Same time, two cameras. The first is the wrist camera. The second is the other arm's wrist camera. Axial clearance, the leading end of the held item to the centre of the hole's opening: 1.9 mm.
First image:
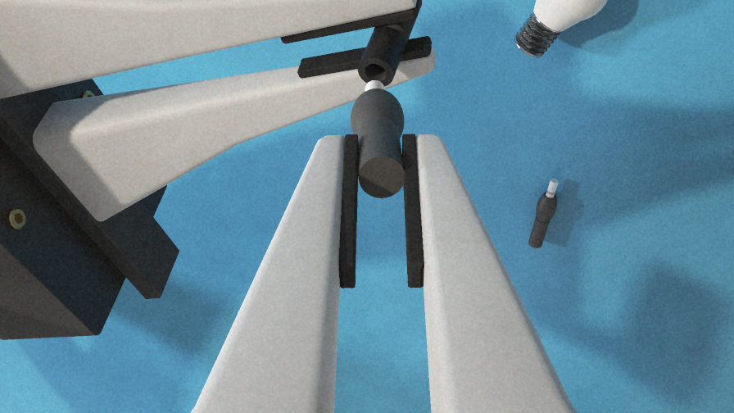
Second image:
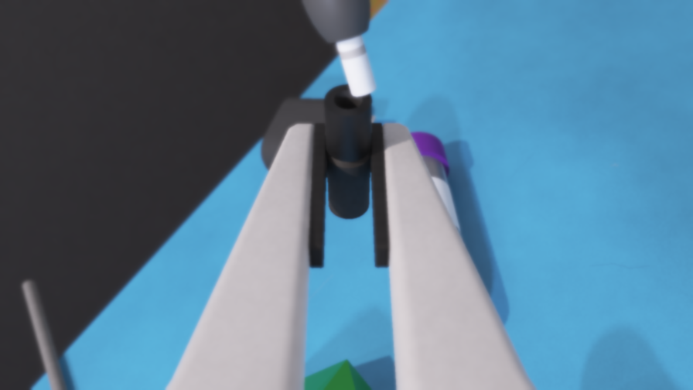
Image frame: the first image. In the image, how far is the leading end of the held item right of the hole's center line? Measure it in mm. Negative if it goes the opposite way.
+1.0
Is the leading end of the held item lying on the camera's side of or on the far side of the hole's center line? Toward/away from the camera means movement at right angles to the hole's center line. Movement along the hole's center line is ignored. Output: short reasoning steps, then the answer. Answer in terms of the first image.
The first image: tip at (374, 89), hole at (375, 72)
The second image: tip at (364, 91), hole at (348, 99)
Let g be the gap along the axis, d the offset away from the first image's camera, and s the offset to the right in the first image
s ≈ 1.0 mm
In the first image it looks 2.8 mm out along the axis: 0.69 g + 0.73 d = 2.8
In the second image it looks 1.2 mm out along the axis: 0.75 g - 0.38 d + 0.54 s = 1.2
Solving: g = 1.9 mm, d = 2.0 mm
Answer: far side
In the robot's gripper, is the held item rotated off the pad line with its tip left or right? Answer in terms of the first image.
left
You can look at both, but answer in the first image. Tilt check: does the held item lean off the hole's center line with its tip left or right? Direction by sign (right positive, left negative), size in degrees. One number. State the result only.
-9
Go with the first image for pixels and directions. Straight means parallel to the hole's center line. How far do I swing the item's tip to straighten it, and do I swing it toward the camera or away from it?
27°, toward the camera
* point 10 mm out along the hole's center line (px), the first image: (360, 109)
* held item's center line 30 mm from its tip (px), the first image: (380, 158)
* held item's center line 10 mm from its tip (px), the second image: (344, 22)
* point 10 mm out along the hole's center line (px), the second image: (347, 41)
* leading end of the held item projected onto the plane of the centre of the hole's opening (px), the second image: (364, 101)
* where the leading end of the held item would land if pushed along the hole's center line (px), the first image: (377, 82)
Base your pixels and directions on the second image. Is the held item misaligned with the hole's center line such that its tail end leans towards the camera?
no
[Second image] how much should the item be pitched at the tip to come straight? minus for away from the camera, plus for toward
-23°
